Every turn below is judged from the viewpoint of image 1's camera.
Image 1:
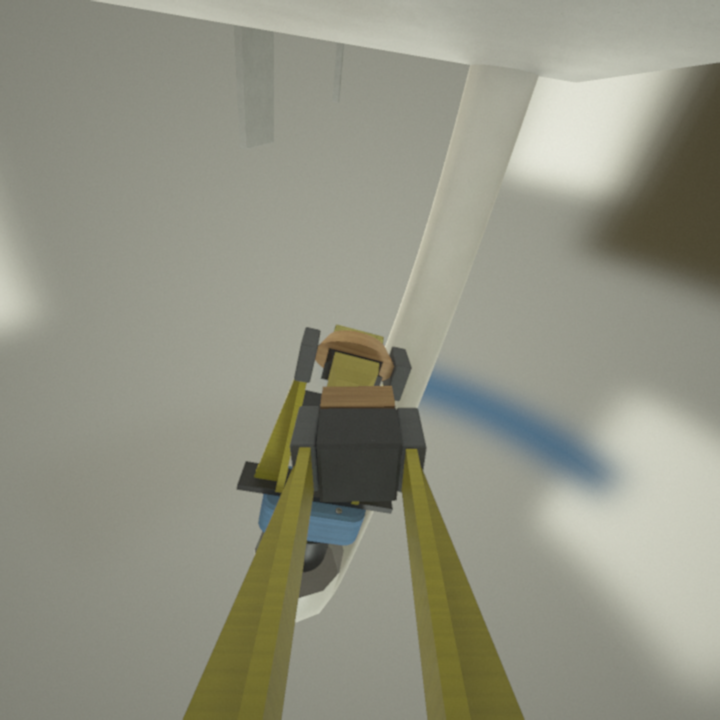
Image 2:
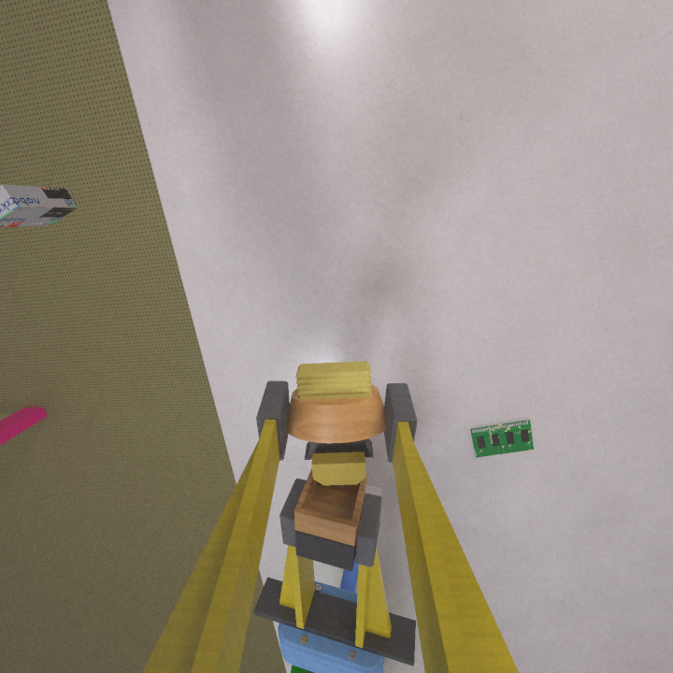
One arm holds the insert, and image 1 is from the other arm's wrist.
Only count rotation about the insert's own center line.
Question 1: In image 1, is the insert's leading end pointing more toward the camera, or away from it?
Toward
